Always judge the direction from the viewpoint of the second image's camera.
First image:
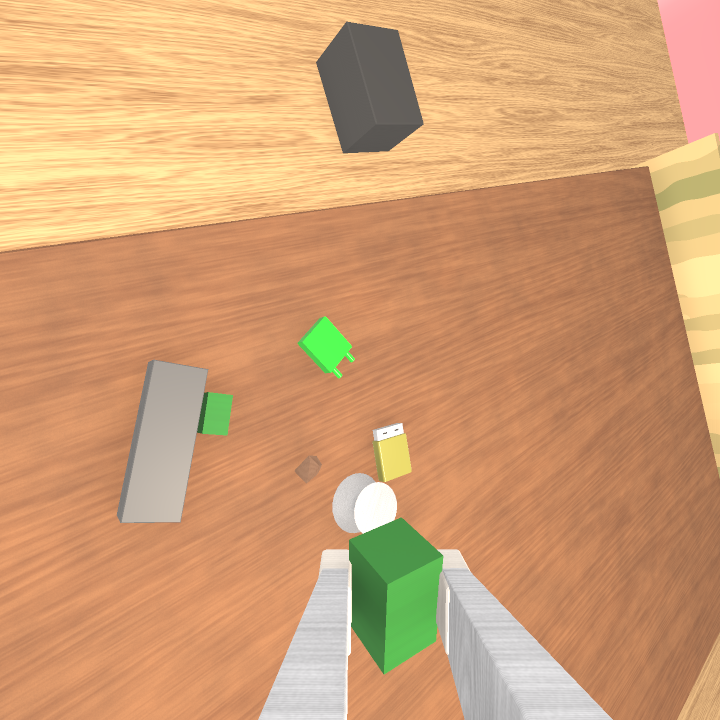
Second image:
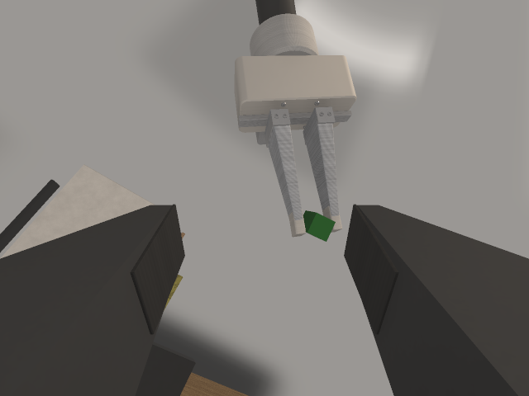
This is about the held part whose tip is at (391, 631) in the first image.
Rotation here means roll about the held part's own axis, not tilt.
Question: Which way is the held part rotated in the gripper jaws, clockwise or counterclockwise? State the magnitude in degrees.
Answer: Clockwise, 31.3°
